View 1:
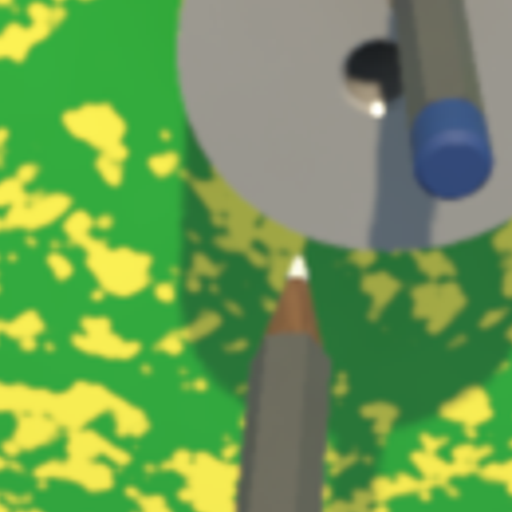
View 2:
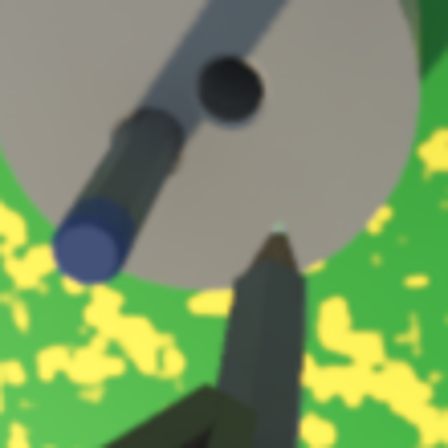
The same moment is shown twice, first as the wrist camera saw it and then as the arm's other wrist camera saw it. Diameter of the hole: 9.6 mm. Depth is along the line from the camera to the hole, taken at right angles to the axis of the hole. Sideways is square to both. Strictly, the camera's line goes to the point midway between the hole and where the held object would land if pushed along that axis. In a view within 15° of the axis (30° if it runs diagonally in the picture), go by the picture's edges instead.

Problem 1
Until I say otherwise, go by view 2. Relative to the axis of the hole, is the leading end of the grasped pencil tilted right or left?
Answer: Left

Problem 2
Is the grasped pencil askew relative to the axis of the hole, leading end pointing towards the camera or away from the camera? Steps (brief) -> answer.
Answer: If it were straight, the grasped pencil would be seen about 20° from end-on
It's seen about 23° from end-on
Its back end leans 23 - 20 = 3° away from the camera, so its leading end points towards the camera
Final answer: Towards
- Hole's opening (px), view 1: (378, 76)
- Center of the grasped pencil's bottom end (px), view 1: (298, 260)
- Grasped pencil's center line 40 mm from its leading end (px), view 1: (280, 483)
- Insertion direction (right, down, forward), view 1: [0.00, -0.74, 0.67]
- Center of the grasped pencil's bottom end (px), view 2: (279, 225)
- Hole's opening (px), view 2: (230, 91)
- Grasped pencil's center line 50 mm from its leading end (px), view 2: (254, 438)
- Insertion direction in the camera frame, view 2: [-0.03, -0.35, 0.94]
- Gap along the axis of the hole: 41.3 mm
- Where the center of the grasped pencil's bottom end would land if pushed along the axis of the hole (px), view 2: (303, 129)
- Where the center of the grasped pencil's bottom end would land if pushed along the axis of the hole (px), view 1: (294, 84)
